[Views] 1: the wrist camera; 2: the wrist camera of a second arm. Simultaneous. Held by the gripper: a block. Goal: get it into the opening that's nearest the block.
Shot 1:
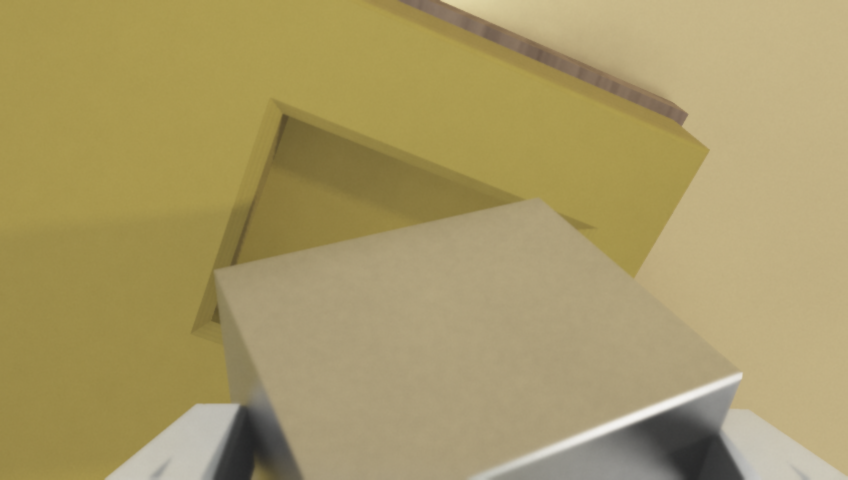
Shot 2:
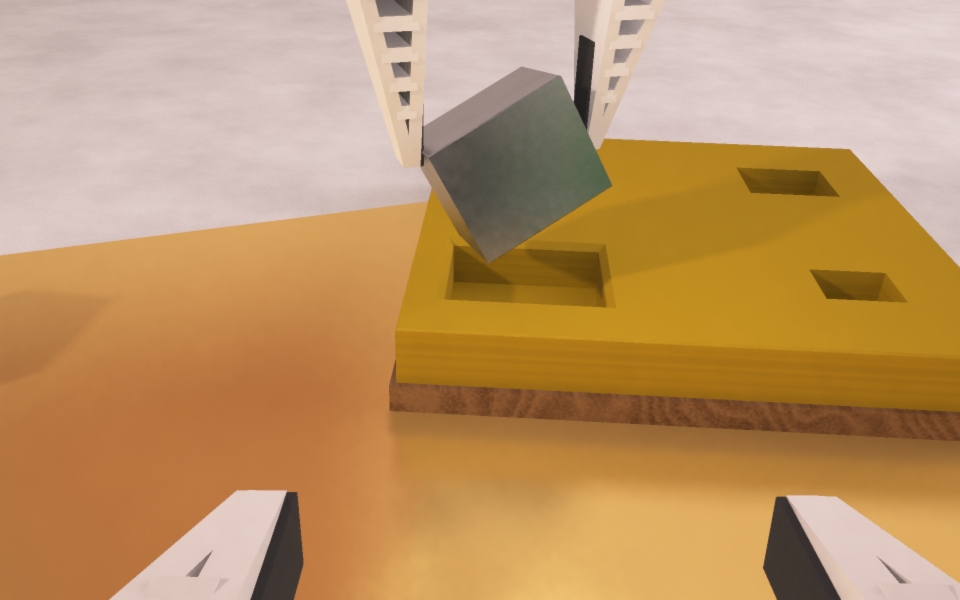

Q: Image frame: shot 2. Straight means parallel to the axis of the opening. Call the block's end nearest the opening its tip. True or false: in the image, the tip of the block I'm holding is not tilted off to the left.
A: True
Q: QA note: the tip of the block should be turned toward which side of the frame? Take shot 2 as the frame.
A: Left
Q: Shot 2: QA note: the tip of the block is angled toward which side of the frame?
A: Right
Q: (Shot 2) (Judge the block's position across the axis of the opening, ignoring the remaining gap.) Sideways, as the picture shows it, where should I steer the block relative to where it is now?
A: Further left
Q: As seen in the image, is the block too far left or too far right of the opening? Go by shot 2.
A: Too far right
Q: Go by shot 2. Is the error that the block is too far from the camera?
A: No
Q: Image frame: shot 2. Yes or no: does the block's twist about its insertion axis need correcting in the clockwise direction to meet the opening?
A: Yes
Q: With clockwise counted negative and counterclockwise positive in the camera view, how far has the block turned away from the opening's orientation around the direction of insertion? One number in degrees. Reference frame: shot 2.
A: +22°
